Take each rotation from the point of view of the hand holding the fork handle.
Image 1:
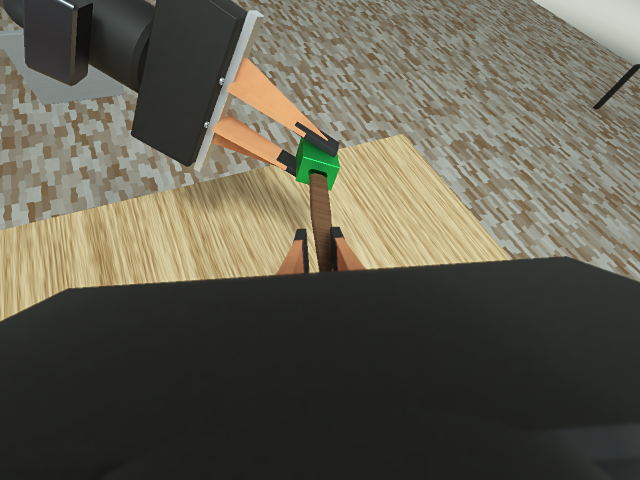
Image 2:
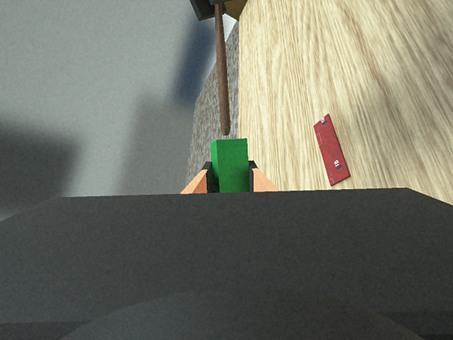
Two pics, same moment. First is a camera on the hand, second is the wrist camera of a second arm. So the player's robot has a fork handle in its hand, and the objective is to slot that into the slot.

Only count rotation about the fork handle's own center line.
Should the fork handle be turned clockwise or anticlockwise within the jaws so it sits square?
Anticlockwise
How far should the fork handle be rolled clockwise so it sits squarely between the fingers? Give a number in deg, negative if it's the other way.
-21
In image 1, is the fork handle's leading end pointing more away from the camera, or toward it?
Away
